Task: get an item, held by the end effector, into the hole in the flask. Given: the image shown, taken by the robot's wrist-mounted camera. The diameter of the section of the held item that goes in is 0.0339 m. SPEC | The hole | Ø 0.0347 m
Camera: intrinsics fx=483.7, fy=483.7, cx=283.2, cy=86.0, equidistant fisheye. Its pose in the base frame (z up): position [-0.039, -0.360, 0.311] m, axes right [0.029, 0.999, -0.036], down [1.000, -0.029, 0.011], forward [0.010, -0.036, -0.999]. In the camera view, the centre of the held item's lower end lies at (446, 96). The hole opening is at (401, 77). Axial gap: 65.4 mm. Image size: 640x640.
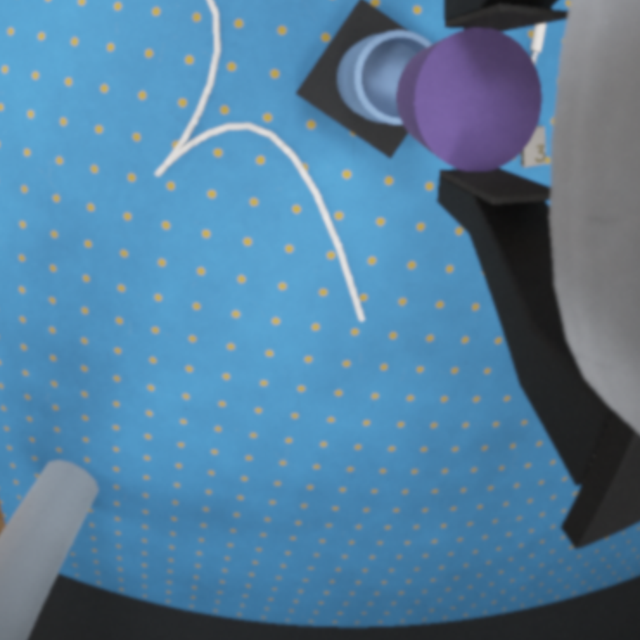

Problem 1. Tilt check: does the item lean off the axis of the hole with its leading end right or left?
left
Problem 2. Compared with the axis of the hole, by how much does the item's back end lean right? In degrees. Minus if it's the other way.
4.2
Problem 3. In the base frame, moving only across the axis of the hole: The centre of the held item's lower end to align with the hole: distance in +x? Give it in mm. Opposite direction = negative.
-6.1
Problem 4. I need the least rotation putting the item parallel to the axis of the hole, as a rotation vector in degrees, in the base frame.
[4, 0, 0]
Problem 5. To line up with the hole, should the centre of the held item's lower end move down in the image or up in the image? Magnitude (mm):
up, 6.1 mm
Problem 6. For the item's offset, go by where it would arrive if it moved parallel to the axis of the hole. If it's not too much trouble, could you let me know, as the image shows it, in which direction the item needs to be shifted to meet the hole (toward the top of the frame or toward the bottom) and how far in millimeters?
Toward the top of the frame, 6.1 mm
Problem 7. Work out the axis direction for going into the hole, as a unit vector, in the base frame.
[0.00, 0.00, -1.00]
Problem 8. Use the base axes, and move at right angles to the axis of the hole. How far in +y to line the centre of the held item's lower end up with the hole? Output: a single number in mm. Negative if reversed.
-0.1
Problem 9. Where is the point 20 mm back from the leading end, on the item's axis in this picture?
(475, 99)
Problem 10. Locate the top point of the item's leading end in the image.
(446, 43)
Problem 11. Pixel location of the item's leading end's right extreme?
(493, 96)
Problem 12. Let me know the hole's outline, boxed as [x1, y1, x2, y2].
[361, 37, 439, 118]
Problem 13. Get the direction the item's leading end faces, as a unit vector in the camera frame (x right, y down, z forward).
[-0.04, -0.01, 1.00]
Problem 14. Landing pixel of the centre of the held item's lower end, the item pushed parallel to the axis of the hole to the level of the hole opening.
(401, 91)
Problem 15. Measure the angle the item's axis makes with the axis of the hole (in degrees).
4.2°
